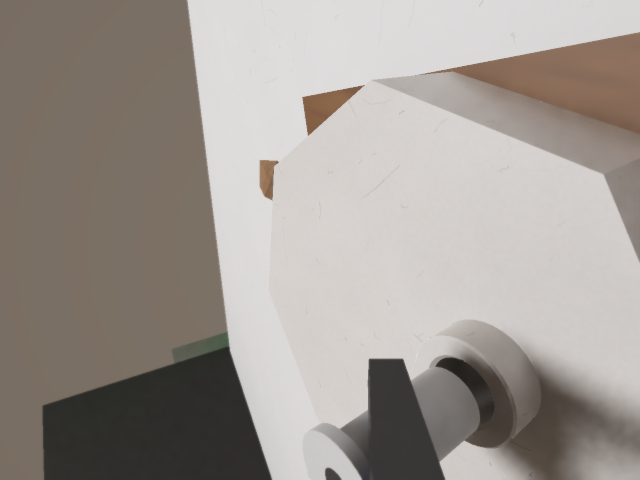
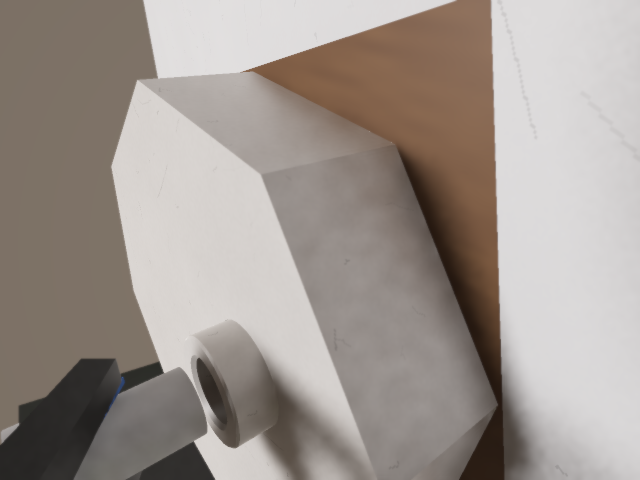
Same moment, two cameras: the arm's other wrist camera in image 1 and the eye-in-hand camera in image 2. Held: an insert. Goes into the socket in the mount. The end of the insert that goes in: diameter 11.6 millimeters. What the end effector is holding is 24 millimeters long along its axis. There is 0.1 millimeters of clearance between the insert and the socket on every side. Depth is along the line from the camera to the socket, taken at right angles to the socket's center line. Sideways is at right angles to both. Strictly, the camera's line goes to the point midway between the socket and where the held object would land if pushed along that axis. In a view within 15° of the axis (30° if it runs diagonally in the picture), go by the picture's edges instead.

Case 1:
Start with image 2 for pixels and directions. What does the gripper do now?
It's lined up and straight, so push it straight in.
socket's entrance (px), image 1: (459, 392)
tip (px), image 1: (448, 400)
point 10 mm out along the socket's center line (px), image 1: (419, 423)
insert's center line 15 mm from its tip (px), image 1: (383, 450)
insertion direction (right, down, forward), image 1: [0.78, -0.28, 0.56]
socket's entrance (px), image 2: (208, 392)
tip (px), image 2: (191, 400)
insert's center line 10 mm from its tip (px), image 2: (127, 432)
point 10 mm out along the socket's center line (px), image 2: (147, 423)
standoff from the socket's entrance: 2.9 mm
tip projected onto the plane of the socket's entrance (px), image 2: (207, 392)
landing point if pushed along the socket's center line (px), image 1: (459, 392)
